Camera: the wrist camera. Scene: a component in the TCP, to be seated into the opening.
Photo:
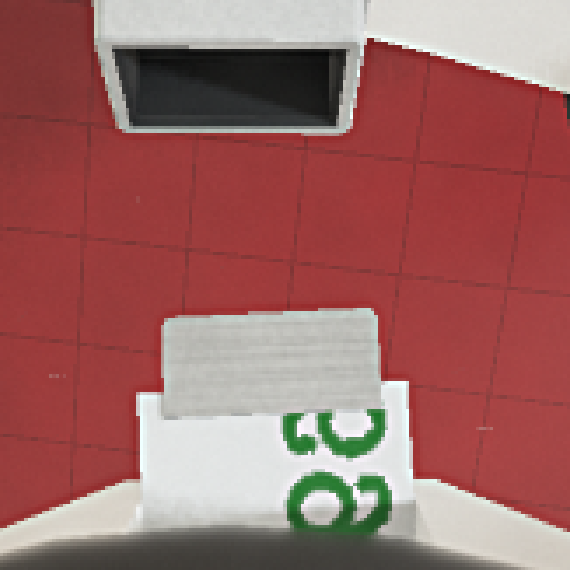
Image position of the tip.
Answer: (270, 332)
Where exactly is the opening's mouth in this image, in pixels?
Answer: (232, 90)
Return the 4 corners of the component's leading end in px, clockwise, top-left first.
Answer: (167, 317), (370, 307), (363, 346), (181, 355)
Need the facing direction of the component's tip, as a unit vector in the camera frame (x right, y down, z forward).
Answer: [-0.05, -0.99, 0.11]
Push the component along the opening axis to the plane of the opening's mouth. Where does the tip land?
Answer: (270, 96)
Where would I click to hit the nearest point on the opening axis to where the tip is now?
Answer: (231, 329)
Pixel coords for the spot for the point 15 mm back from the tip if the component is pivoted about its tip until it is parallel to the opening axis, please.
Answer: (270, 458)
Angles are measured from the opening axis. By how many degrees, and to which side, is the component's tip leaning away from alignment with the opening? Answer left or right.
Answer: 2 degrees, left
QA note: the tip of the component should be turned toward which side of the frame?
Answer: Right
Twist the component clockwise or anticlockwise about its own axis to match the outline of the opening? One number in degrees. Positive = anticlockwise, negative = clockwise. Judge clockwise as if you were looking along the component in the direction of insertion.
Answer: -2
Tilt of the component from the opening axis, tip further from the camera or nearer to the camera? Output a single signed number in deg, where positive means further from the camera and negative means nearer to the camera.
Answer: 0
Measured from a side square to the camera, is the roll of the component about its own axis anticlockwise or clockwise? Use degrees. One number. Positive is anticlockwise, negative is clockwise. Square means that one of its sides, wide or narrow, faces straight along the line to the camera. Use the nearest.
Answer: 1
